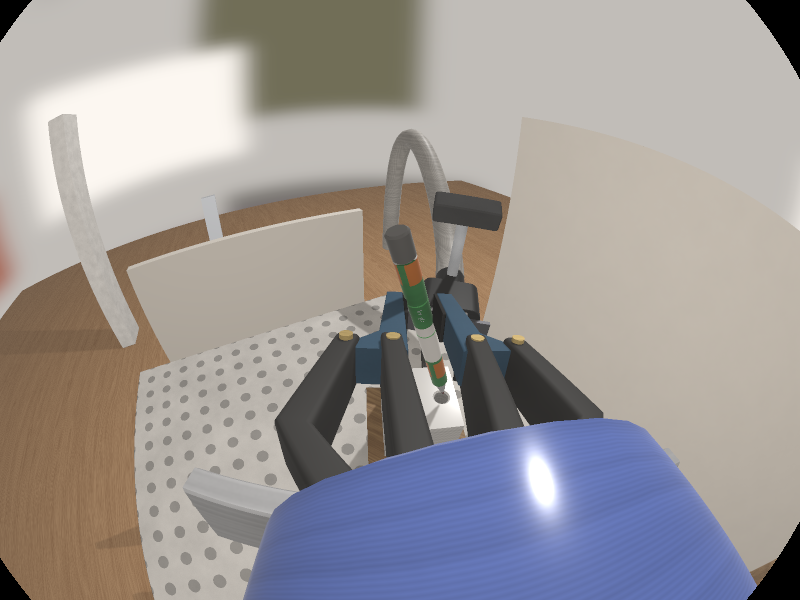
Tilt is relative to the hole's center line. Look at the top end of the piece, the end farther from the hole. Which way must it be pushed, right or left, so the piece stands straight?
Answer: Right
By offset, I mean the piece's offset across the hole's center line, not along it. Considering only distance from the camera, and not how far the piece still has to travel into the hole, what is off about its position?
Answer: It is too close to the camera
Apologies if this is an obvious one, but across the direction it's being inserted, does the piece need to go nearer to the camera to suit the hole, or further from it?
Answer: further
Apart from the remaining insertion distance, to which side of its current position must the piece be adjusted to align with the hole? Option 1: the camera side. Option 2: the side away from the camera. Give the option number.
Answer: 2
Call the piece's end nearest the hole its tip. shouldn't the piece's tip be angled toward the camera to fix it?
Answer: yes
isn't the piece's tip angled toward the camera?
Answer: no
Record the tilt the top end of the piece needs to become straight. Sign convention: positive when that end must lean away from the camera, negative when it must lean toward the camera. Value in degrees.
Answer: 14°
